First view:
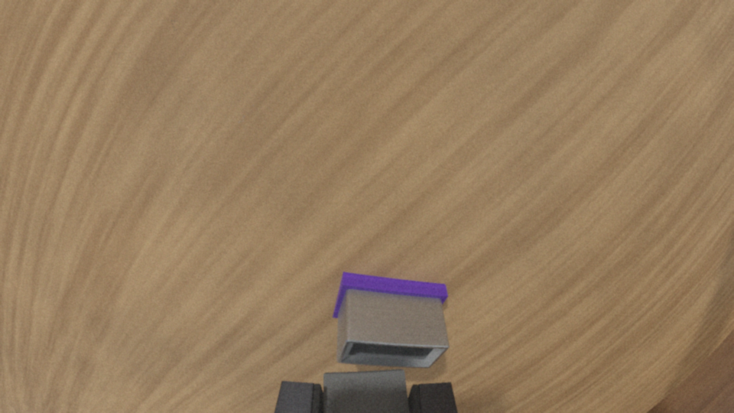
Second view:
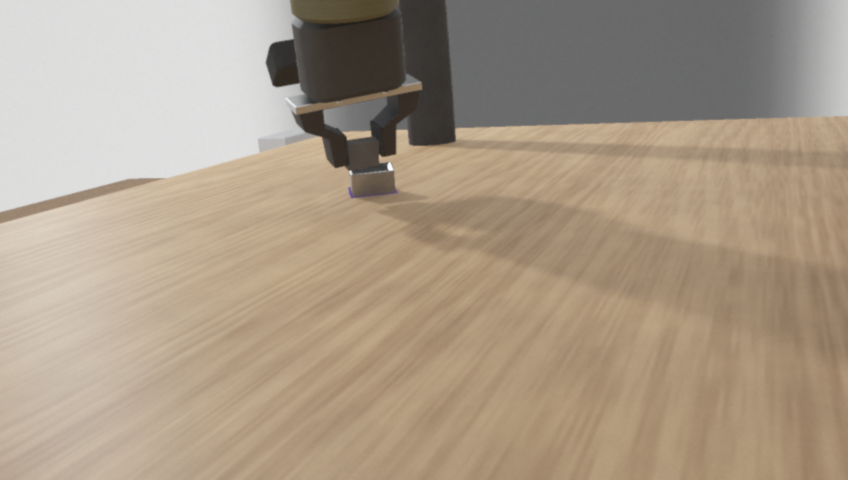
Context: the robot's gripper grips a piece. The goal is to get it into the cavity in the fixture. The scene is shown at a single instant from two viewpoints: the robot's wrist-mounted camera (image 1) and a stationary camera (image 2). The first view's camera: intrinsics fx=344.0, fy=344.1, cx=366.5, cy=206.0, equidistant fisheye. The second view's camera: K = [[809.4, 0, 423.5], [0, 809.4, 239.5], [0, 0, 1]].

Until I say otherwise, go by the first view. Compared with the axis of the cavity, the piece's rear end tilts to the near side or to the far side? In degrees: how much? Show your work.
If it were straight, the piece would be seen about 69° from end-on
It's seen about 70° from end-on
Its rear end leans 70 - 69 = 1° to the far side, so its leading end points to the near side
=> far side, 1°
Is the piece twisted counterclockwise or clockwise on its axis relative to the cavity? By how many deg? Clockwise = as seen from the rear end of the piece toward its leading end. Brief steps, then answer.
Across its leading end, its midline runs from (327, 376) to (400, 372)
Matched to the cavity, that would run from (327, 373) to (398, 375)
So it's rolled about 13° counterclockwise
=> counterclockwise, 13°
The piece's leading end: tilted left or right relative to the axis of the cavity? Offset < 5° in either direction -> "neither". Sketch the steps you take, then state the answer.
Leading end at (363, 375)
10 mm back along its center line: (365, 405)
If it were straight, that would be at (364, 405)
The difference has a component of 1.1 px right
At about 3.4 px/mm, that's 1.1 / 3.4 = 0.3 mm
Its rear end leans asin(0.3 / 10) = 2° that way, so its leading end points left
=> neither
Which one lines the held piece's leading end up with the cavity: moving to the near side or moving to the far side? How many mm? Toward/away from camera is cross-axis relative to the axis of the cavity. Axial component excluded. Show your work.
The first view: leading end at (363, 375), cavity at (392, 356)
The second view: leading end at (361, 166), cavity at (371, 168)
Let g be the gap along the axis, d the offset away from the first view's camera, and s the offset to the right in the first view
s ≈ -9.0 mm
In the first view it looks 5.3 mm out along the axis: 0.91 g + 0.41 d + 0.02 s = 5.3
In the second view it looks 1.4 mm out along the axis: 0.92 g - 0.37 d + 0.15 s = 1.4
Solving: g = 4.4 mm, d = 3.6 mm
=> near side, 3.6 mm
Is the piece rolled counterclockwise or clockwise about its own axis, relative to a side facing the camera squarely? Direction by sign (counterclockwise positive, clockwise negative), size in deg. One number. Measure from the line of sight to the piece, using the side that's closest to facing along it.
-1
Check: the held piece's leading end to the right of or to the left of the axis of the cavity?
left
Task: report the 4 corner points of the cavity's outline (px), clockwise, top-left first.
(355, 346), (437, 351), (424, 364), (348, 360)
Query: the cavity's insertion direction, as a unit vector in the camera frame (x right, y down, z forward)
[-0.02, -0.65, 0.76]
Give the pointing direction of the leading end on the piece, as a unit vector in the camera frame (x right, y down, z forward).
[-0.06, -0.67, 0.74]
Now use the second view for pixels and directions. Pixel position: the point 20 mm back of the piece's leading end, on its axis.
(361, 141)
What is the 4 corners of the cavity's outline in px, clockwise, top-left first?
(353, 167), (387, 163), (389, 169), (355, 172)
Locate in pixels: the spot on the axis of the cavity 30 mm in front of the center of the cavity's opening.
(368, 129)
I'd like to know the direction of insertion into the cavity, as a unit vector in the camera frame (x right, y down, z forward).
[0.03, 0.88, 0.48]
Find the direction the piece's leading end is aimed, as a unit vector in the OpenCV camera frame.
[-0.01, 0.87, 0.49]
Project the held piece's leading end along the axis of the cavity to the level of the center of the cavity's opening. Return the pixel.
(362, 172)
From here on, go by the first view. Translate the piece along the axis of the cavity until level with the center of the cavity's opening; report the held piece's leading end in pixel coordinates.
(363, 362)
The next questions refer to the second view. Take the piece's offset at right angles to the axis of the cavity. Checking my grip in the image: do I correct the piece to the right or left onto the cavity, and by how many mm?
Right, 7.0 mm
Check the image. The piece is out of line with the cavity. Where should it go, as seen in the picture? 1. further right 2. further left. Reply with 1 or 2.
1
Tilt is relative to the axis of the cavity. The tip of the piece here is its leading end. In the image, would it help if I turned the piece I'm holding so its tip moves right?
Yes
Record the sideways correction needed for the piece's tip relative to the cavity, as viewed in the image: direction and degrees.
Right, 2°
